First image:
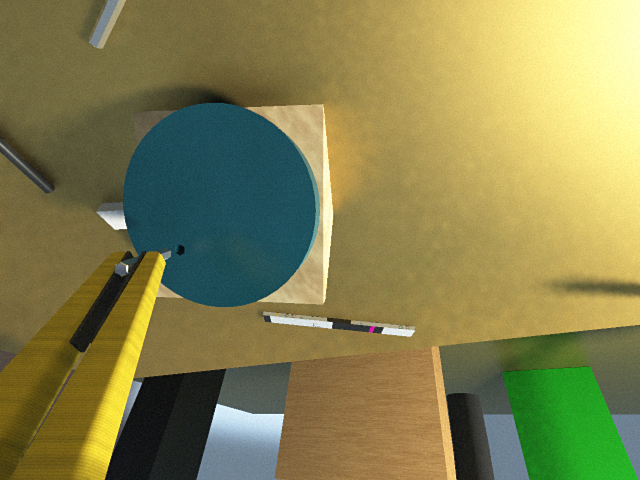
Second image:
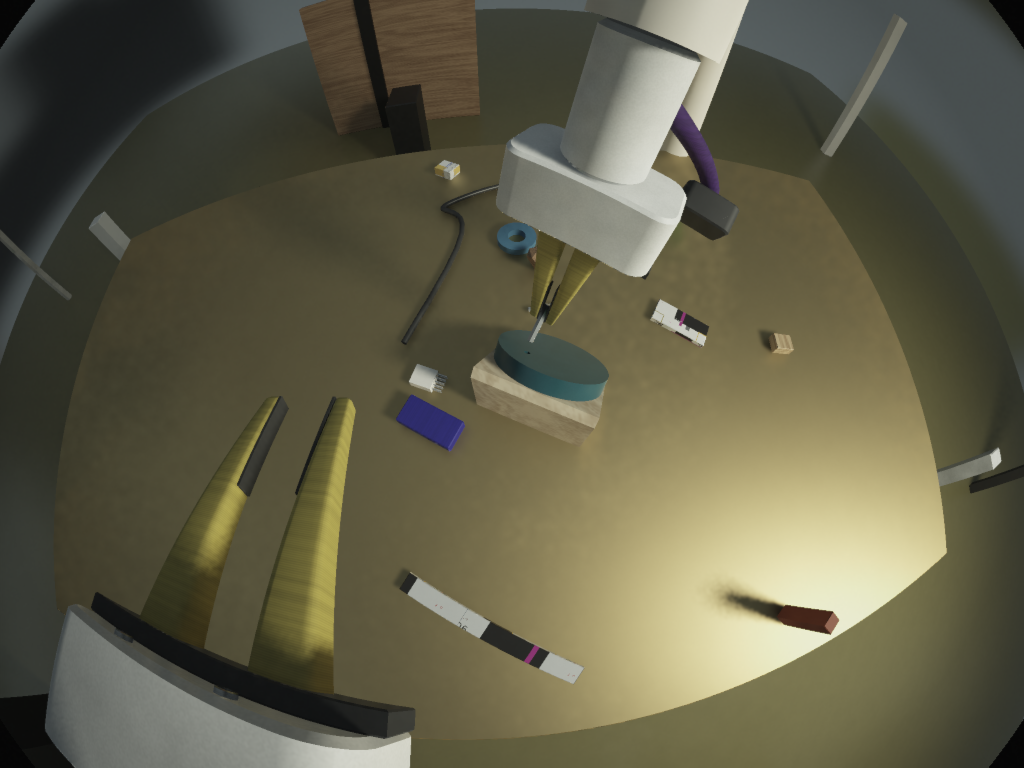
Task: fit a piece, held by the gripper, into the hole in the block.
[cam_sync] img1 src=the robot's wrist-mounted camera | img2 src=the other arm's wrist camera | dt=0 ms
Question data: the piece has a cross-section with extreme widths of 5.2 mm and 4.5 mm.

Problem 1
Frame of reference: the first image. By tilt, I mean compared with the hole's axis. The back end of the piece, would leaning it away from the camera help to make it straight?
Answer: Yes
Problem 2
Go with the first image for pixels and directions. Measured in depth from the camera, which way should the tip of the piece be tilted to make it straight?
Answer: Toward the camera
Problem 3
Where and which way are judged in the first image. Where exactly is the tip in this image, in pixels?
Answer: (166, 253)
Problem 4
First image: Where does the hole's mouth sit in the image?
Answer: (179, 249)
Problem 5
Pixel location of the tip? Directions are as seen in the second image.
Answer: (530, 341)
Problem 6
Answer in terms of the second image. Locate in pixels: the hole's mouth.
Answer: (527, 352)
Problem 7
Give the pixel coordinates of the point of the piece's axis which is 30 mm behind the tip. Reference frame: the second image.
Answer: (547, 306)
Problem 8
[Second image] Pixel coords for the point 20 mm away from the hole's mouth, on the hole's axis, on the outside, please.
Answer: (535, 328)
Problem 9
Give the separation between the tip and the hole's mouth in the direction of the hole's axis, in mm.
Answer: 9 mm
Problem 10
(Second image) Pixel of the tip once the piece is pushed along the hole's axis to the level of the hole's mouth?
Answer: (526, 352)
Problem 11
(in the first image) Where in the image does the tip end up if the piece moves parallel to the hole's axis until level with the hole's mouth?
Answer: (178, 249)
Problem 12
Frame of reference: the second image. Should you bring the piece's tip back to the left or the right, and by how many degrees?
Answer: The right, 8°
